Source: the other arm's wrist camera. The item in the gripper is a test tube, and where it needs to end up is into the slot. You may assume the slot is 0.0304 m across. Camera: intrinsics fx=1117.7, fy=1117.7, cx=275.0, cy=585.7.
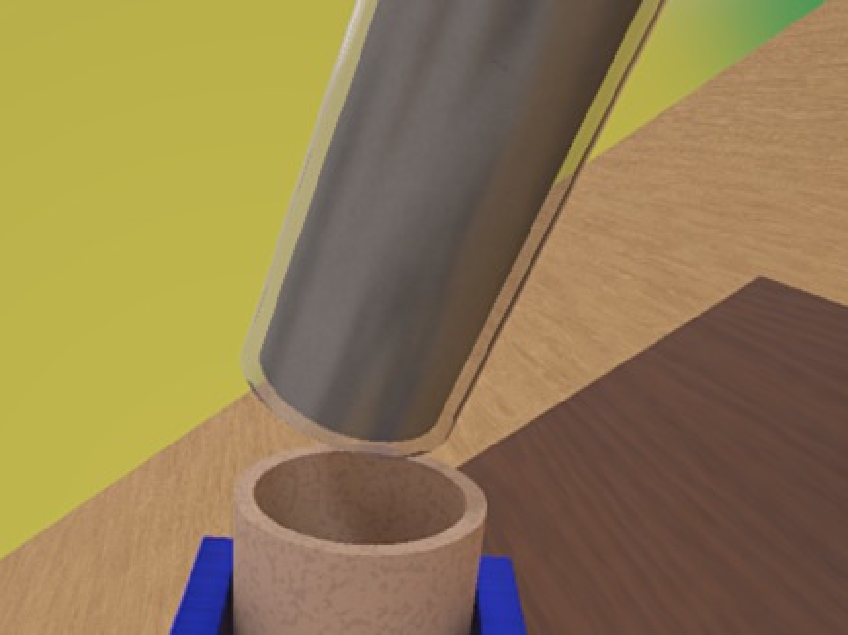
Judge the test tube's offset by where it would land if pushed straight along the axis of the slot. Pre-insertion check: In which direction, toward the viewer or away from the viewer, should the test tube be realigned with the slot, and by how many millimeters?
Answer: Away from the viewer, 7 mm
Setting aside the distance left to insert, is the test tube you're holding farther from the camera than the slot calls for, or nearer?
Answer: Nearer
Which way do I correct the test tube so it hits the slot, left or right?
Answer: right
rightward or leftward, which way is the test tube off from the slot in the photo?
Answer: leftward
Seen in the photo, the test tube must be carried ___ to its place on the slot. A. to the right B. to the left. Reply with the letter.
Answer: A
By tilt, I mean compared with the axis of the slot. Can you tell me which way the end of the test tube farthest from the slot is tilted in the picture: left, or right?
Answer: Right
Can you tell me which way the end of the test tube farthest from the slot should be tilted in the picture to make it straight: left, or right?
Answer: Left
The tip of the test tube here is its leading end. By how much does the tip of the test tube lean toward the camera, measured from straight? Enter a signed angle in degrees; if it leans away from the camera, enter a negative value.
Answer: -11°
